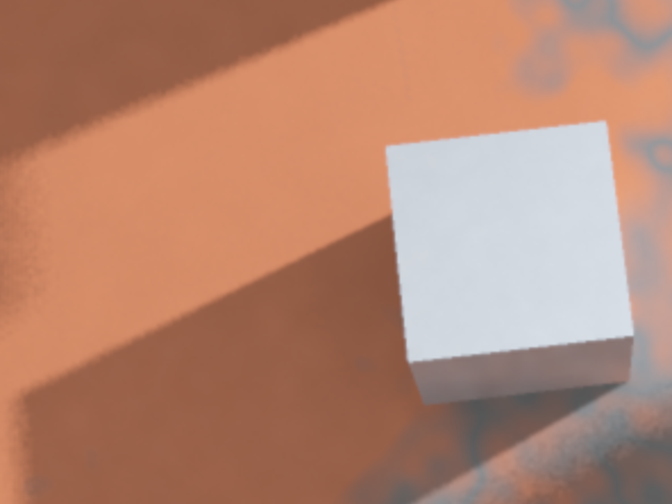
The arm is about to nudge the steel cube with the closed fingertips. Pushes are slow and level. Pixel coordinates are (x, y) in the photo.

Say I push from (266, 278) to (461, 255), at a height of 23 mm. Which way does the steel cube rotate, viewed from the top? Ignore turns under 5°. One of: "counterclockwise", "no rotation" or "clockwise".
no rotation

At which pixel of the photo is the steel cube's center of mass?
(512, 268)

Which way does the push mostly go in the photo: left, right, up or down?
right
